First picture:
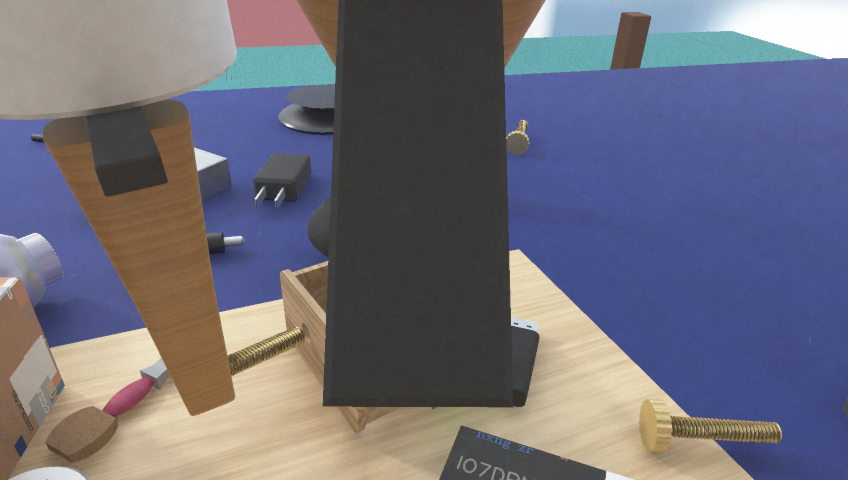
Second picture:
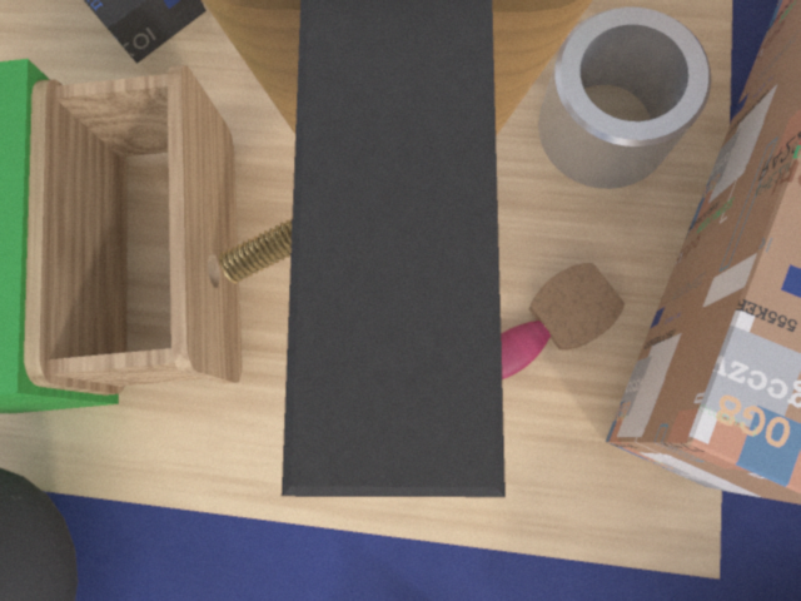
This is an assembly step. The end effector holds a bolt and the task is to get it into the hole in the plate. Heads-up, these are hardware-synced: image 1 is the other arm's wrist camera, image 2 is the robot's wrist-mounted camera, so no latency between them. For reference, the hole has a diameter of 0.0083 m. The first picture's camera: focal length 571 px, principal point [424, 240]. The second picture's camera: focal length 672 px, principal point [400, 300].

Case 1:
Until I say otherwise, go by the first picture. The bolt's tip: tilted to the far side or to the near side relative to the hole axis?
Far side
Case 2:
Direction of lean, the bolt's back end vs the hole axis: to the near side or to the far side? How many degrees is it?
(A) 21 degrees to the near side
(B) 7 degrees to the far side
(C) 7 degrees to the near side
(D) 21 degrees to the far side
A
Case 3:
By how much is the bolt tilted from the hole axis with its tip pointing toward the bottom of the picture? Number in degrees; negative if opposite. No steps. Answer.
-3
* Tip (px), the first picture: [298, 335]
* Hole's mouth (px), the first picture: [306, 332]
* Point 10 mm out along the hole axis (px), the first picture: [283, 341]
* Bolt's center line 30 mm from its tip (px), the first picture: [236, 362]
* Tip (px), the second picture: [227, 268]
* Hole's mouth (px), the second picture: [213, 270]
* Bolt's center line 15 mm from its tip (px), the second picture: [283, 240]
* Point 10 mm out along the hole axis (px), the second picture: [256, 266]
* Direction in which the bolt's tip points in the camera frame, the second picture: [-0.89, 0.42, 0.17]
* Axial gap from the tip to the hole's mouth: 3.3 mm
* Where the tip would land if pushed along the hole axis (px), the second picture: [213, 270]
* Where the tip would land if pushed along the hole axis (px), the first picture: [306, 332]
